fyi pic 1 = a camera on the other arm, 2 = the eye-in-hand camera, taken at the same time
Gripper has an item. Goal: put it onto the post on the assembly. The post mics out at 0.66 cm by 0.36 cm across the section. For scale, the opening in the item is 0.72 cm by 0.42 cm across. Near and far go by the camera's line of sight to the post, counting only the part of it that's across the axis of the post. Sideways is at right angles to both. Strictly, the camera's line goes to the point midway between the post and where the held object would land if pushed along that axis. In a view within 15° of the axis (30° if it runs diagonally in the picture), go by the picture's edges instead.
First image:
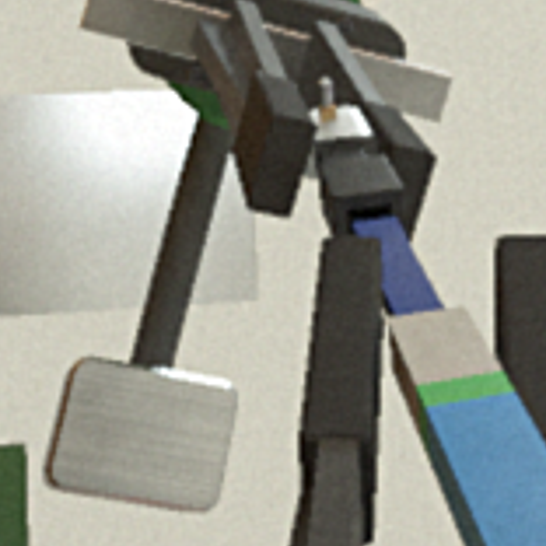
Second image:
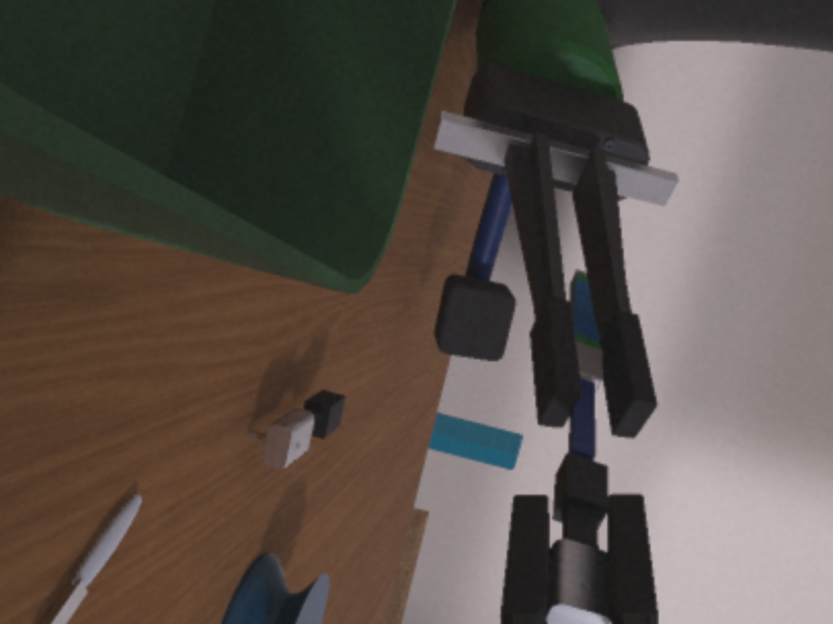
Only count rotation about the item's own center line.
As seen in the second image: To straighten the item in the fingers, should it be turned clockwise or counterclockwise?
counterclockwise
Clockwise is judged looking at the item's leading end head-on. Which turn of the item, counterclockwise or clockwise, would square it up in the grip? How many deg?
clockwise, 22°
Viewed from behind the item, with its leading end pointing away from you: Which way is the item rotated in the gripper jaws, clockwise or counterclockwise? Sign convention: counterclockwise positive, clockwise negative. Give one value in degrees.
-22
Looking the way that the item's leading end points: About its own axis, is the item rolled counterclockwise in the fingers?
no
